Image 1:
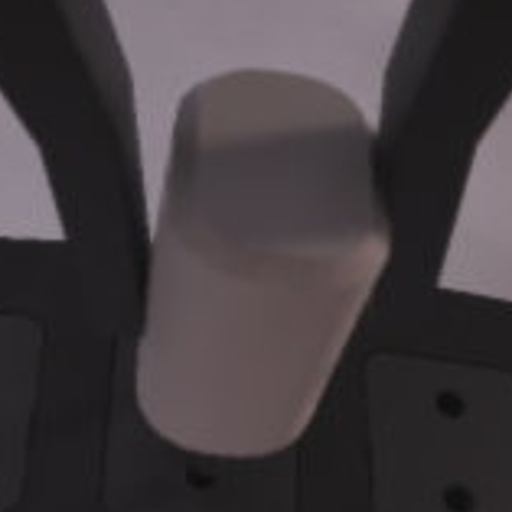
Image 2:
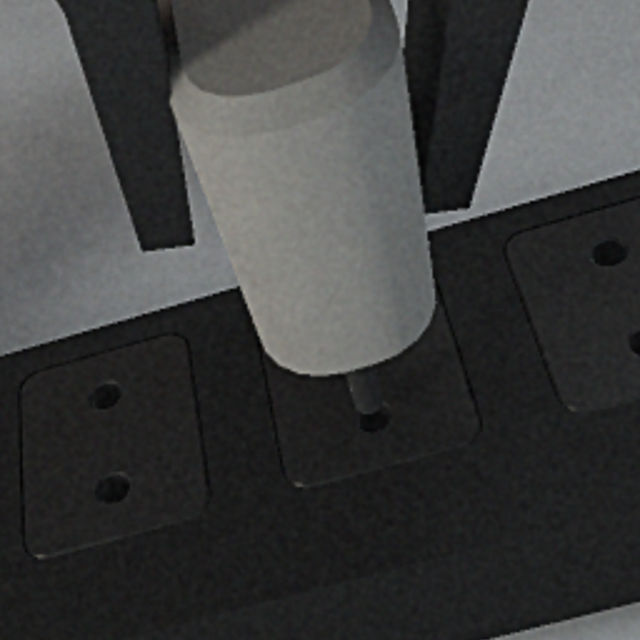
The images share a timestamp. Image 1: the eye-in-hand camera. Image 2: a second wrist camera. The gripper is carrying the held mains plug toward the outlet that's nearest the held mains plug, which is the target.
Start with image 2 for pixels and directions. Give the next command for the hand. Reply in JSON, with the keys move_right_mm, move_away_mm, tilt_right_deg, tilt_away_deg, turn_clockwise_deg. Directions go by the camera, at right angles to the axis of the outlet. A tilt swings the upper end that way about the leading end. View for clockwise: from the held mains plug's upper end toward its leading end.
{"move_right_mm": 0.1, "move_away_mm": -0.1, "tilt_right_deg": 0, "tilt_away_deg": 0, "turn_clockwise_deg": 0}

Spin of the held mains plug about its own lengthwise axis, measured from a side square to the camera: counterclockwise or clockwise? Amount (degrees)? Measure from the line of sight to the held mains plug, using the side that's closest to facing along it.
0°
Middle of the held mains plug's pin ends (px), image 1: [207, 412]
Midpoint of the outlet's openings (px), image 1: [204, 421]
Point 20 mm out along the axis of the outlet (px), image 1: [224, 349]
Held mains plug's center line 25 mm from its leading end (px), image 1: [235, 316]
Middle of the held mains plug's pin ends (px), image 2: [357, 356]
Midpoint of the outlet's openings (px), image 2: [361, 369]
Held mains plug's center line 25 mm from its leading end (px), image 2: [325, 229]
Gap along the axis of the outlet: 2.9 mm
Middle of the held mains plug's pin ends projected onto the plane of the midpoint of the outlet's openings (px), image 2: [360, 369]
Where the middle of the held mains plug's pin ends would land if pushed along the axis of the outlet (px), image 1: [204, 422]
